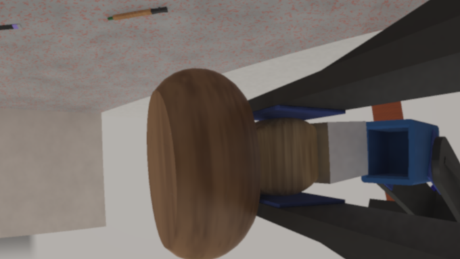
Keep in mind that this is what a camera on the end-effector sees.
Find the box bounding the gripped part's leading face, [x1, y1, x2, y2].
[326, 122, 368, 172]
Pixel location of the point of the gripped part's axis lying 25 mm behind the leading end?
(301, 153)
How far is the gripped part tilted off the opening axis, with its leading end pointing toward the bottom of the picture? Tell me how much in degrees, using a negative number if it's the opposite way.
-5
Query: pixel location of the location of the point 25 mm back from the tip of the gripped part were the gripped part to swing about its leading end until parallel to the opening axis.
(301, 146)
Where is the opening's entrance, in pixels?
(387, 152)
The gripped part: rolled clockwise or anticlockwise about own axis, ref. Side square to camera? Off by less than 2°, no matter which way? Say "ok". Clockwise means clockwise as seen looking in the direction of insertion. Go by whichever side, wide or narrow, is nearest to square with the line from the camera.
Clockwise
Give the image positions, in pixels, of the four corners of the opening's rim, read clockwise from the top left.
(367, 129), (407, 127), (407, 177), (367, 175)
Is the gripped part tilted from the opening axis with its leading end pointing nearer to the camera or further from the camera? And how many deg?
0°
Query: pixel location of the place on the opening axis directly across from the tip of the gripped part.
(362, 151)
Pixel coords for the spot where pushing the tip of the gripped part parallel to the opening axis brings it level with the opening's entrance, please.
(373, 148)
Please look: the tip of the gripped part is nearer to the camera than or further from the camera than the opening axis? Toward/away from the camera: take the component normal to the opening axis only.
Further
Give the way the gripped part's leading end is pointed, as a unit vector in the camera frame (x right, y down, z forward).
[0.88, -0.08, 0.46]
